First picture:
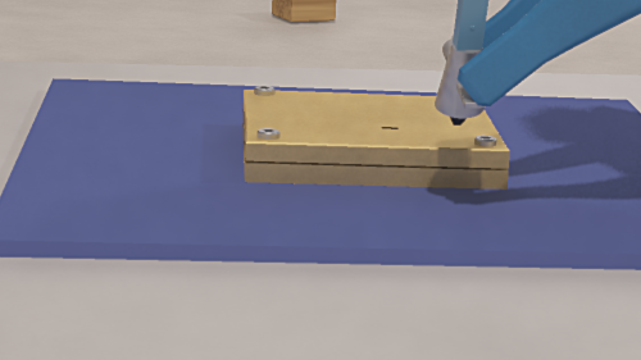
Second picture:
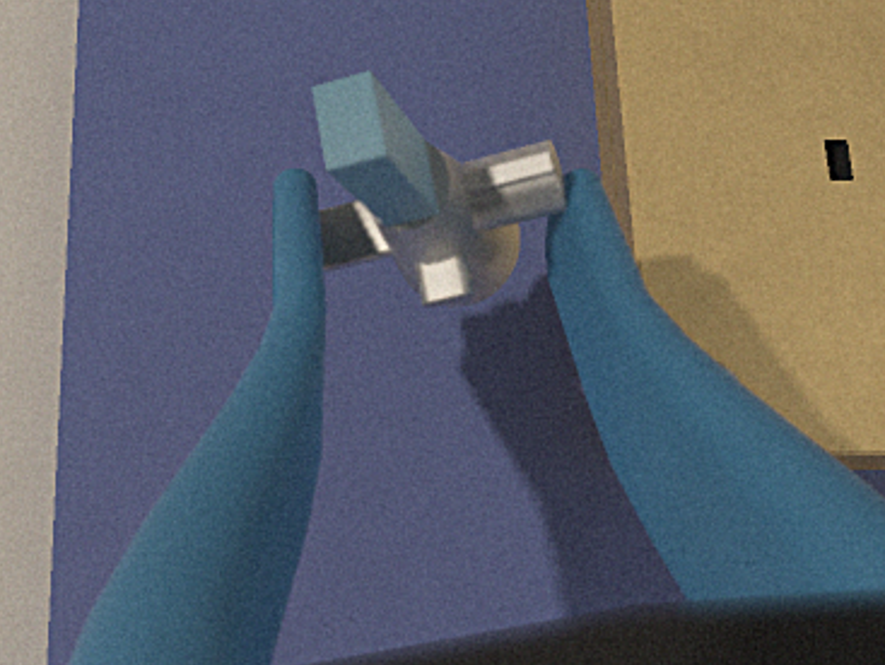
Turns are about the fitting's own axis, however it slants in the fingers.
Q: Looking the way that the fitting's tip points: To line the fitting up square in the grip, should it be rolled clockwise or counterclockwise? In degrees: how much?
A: 8.7 degrees clockwise
